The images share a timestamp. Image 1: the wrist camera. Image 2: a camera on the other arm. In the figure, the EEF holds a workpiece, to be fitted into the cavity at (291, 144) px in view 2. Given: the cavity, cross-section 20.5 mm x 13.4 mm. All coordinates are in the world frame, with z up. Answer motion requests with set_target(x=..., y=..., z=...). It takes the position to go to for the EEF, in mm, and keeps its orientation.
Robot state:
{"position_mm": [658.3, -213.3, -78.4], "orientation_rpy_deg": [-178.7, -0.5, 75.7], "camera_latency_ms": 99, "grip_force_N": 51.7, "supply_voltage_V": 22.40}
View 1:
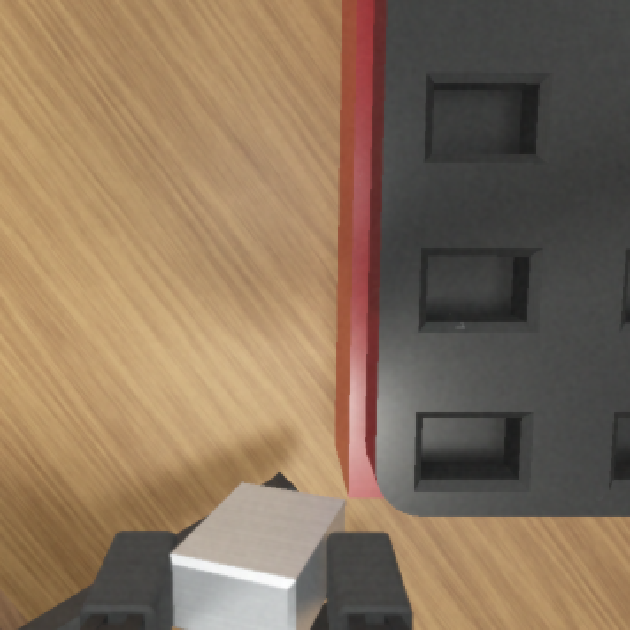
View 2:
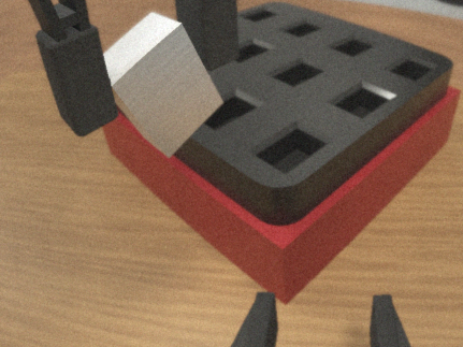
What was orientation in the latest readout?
[-178.7, -0.5, 75.7]
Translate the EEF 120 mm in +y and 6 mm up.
set_target(x=658.3, y=-93.3, z=-72.4)
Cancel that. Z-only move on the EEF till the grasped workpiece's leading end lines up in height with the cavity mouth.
set_target(x=658.3, y=-213.3, z=-107.0)
